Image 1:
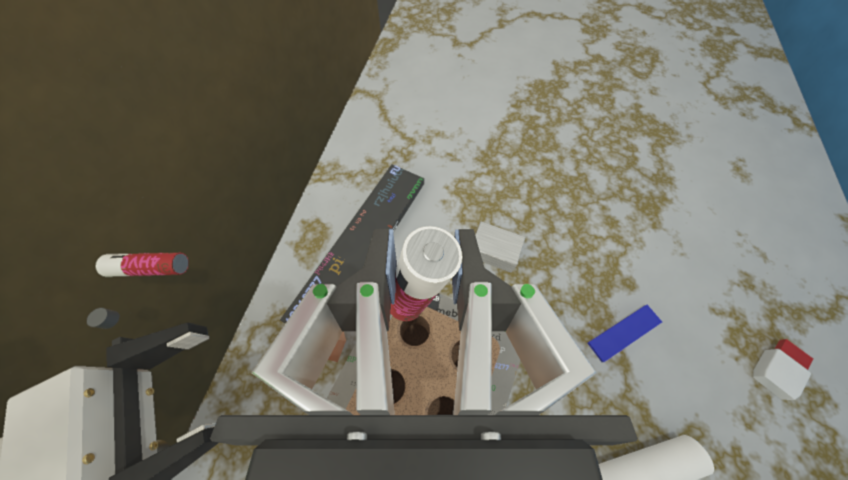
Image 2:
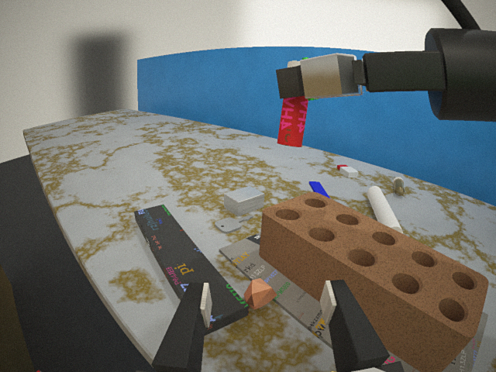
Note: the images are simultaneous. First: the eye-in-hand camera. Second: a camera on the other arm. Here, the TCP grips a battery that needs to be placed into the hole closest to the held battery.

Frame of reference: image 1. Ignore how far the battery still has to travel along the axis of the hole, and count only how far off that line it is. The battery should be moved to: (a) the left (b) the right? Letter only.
b
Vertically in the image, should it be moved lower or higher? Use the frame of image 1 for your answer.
Lower
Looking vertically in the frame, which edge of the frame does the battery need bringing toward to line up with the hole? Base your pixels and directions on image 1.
The bottom edge
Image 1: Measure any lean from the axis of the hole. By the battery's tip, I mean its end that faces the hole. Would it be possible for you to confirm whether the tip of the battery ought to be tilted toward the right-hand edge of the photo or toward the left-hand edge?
It ought to be tilted toward the right-hand edge.
